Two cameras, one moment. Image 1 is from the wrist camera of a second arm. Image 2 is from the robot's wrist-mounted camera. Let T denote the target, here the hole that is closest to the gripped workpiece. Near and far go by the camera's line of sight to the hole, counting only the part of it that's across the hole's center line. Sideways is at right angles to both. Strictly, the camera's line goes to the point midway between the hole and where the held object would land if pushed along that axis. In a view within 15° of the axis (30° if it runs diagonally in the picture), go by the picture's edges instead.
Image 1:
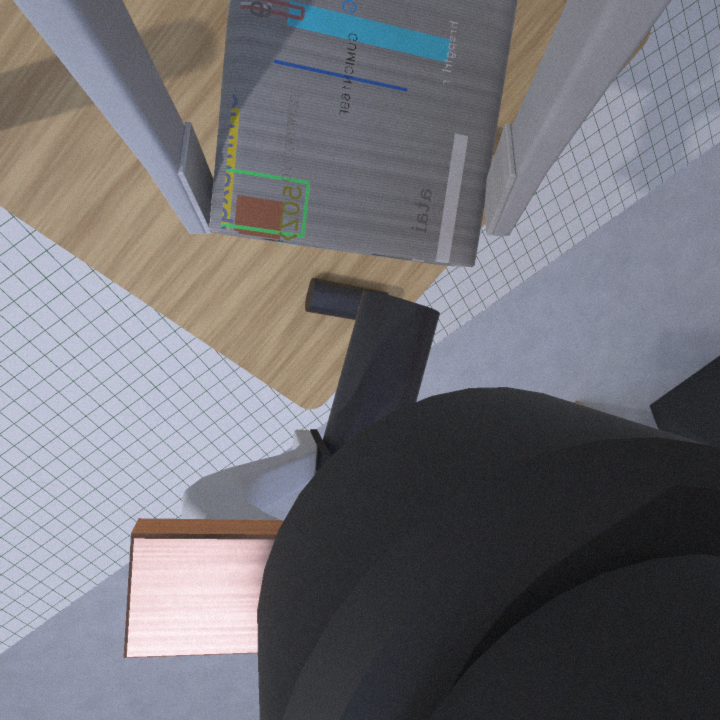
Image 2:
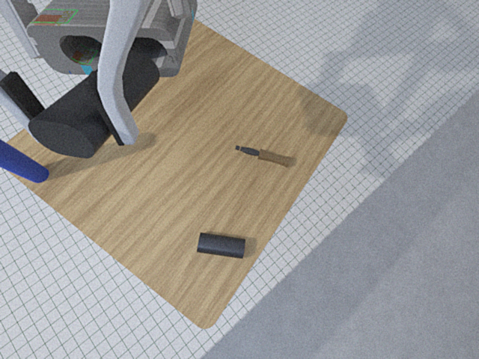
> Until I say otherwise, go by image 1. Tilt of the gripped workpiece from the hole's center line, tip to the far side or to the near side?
far side

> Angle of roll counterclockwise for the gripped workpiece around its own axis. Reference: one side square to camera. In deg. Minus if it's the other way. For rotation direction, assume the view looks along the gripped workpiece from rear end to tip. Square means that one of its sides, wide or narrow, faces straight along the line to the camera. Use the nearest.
-15

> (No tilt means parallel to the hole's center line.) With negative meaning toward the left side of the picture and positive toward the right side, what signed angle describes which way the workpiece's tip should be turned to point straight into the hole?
-7°

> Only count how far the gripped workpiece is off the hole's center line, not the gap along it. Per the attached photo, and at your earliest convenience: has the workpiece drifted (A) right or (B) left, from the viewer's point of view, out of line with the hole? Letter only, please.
B

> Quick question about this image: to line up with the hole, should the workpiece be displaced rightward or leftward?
It should be displaced rightward.

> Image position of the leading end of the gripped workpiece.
(401, 302)

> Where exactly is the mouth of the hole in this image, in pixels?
(411, 259)

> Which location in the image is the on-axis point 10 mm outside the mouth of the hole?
(406, 294)

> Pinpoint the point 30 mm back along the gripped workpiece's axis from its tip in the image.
(374, 403)

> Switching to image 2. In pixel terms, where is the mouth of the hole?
(144, 53)

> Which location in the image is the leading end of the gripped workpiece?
(136, 69)

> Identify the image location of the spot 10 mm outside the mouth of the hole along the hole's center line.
(139, 64)

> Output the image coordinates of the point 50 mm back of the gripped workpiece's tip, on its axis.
(68, 133)

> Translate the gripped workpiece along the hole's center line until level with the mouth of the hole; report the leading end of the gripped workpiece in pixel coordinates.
(143, 54)

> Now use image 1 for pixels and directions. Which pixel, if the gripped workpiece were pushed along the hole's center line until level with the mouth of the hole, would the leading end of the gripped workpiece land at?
(407, 259)

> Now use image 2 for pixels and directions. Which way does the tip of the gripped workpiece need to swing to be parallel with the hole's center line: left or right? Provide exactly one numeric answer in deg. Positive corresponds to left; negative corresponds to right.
13

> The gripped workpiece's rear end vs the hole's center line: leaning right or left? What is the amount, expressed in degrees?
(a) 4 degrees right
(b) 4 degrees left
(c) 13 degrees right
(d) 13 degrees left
d

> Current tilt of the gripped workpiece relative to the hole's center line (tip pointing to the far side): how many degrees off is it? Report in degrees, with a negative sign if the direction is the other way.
1
